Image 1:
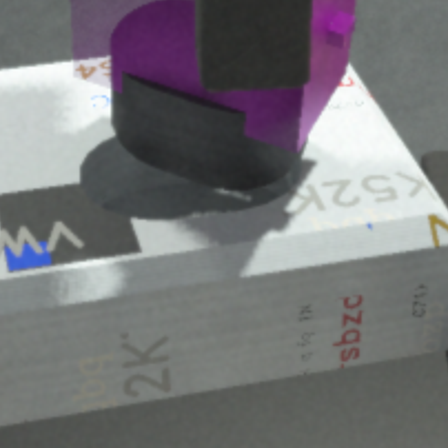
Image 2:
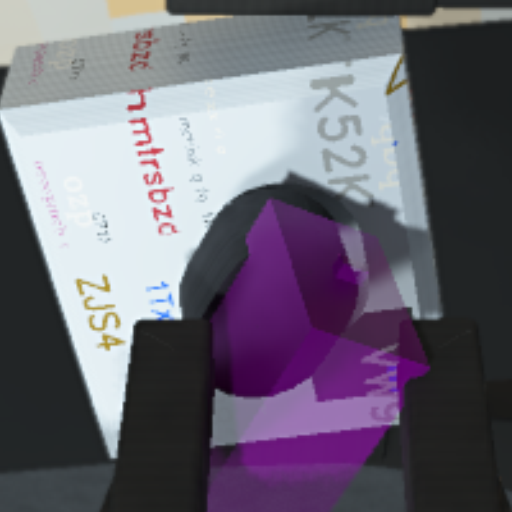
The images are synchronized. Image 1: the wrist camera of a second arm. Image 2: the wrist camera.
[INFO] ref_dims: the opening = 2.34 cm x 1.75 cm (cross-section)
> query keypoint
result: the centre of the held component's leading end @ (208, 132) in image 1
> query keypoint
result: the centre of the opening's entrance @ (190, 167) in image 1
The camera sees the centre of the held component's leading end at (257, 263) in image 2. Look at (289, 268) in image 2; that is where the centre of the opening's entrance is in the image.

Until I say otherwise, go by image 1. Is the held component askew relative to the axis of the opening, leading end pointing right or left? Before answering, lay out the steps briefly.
Leading end at (208, 132)
10 mm back along its center line: (211, 60)
If it were straight, that would be at (207, 49)
The difference has a component of 3.7 px right
At about 9.88 px/mm, that's 3.7 / 9.88 = 0.4 mm
Its back end leans asin(0.4 / 10) = 2° that way, so its leading end points left
So: left
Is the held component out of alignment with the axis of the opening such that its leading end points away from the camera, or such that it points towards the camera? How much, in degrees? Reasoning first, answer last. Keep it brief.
If it were straight, the held component would be seen about 58° from end-on
It's seen about 47° from end-on
Its back end leans 58 - 47 = 11° towards the camera, so its leading end points away from the camera
So: 11° away
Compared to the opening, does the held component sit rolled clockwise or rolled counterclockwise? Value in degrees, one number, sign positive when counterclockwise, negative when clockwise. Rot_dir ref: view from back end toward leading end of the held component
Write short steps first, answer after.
Across its leading end, its midline runs from (125, 103) to (295, 162)
Matched to the opening, that would run from (115, 145) to (298, 119)
So it's rolled about 39° clockwise
So: -39
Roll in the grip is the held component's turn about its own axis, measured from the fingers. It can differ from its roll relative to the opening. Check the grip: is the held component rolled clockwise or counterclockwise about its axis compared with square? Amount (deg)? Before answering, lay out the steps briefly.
Across its leading end, its midline runs from (125, 103) to (295, 162)
Square in the fingers, that would run from (114, 135) to (301, 130)
So it's rolled about 29° clockwise
So: 29° clockwise
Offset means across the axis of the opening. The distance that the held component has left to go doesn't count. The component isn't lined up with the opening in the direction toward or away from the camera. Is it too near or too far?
Too far
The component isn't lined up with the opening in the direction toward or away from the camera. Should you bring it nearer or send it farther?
Nearer
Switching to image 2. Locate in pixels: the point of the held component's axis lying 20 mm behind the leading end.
(289, 374)
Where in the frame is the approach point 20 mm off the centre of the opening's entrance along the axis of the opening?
(287, 384)
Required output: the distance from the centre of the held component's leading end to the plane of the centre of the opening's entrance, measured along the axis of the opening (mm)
1.9
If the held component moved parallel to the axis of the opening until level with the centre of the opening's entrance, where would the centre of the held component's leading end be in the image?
(257, 253)
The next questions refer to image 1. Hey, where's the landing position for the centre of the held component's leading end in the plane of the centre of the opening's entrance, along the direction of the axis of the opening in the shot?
(208, 147)
